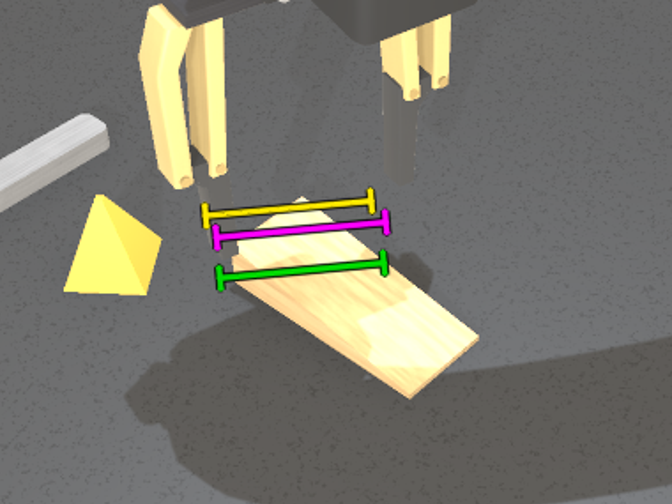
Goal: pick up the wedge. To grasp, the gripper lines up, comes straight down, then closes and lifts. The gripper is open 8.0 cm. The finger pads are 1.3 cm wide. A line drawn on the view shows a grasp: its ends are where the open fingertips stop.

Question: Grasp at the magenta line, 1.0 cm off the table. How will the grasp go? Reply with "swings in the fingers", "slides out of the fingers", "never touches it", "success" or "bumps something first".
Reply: slides out of the fingers
